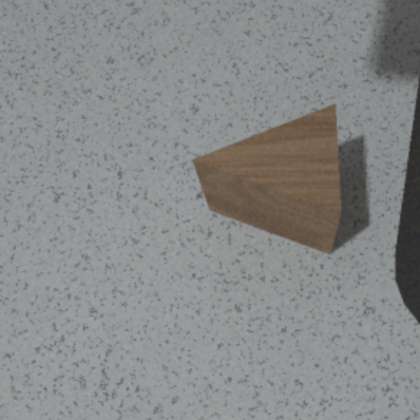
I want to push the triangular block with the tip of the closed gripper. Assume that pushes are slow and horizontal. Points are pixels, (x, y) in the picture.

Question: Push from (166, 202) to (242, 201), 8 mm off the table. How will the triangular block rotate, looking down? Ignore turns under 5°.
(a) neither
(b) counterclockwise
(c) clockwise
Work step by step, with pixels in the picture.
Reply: In the picture, it goes mostly right.
The center of mass is at (289, 186). Projected to the push's height, it's at (288, 201).
The push's line passes through the center of mass.
Pushing right, through the center of mass, slides it with almost no turn.
Answer: a
